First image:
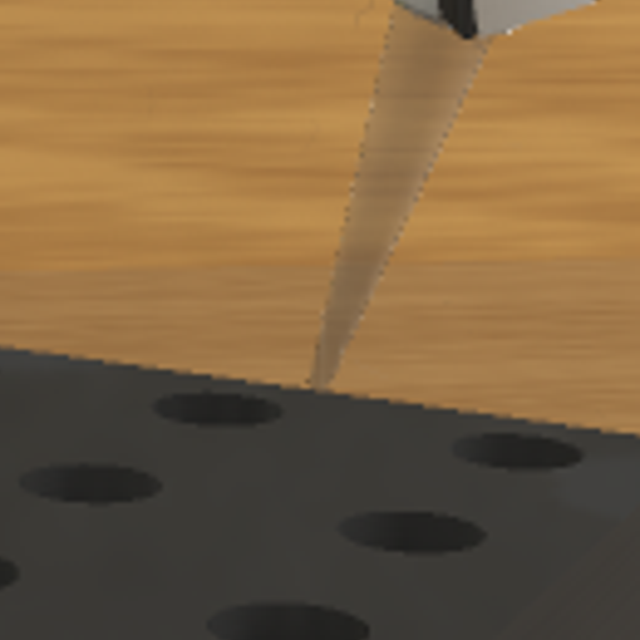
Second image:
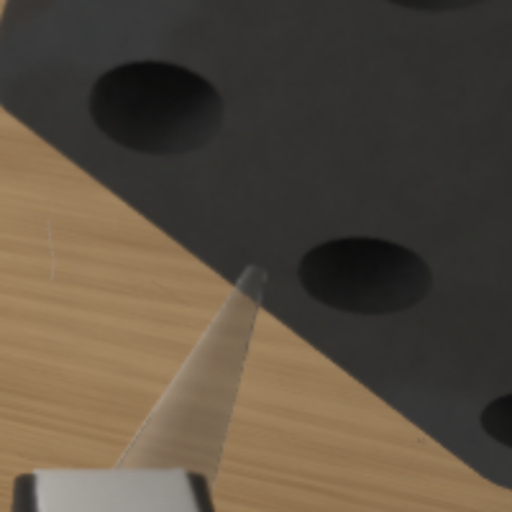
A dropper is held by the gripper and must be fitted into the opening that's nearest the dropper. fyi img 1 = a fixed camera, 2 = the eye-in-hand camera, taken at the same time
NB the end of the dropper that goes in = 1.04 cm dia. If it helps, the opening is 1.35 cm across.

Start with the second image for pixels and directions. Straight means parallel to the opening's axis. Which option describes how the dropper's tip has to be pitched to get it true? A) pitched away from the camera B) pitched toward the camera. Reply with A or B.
B

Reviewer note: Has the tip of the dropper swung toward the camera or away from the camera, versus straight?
The tip has swung 15.7° away from the camera.

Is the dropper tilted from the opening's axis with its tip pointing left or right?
Right

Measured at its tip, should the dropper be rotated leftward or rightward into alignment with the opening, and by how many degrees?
Leftward, 8.5°
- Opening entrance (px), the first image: (216, 409)
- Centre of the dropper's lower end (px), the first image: (317, 386)
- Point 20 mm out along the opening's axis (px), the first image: (224, 214)
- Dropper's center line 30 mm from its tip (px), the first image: (408, 120)
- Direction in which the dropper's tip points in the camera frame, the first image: [-0.30, 0.83, 0.47]
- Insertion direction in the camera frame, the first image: [-0.05, 0.94, 0.32]
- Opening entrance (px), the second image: (363, 277)
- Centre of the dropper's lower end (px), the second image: (256, 272)
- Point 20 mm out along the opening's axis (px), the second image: (350, 436)
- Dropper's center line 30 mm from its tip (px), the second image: (176, 454)
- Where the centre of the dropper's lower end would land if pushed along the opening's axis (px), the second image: (258, 259)
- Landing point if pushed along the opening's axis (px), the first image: (316, 404)

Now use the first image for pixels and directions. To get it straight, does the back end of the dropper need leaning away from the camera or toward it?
Away from the camera

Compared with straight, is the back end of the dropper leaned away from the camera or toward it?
Toward the camera
